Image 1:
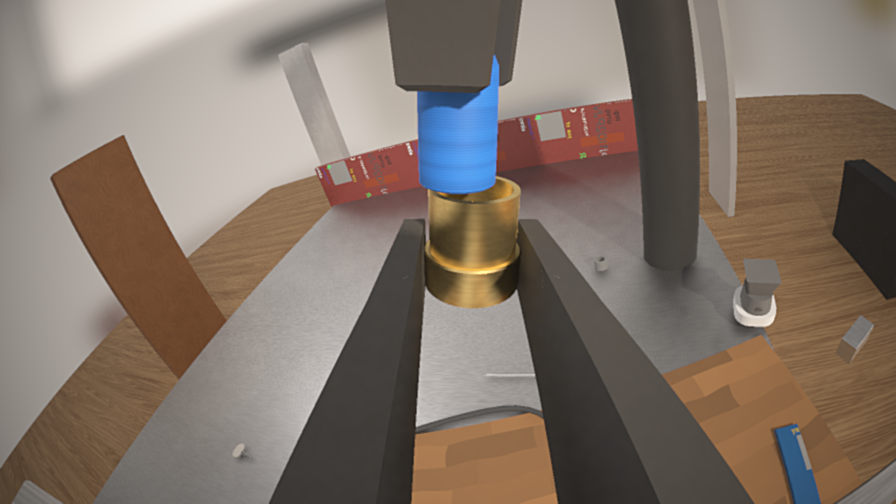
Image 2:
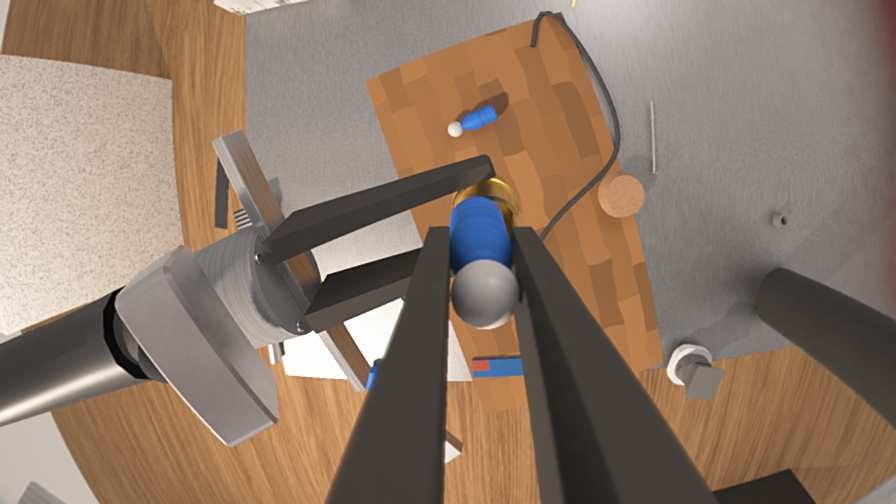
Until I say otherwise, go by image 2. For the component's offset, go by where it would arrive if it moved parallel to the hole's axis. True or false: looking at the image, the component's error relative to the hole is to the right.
False
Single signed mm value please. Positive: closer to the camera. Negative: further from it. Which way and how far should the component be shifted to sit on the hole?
-3.7
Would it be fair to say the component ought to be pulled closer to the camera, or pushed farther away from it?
pushed
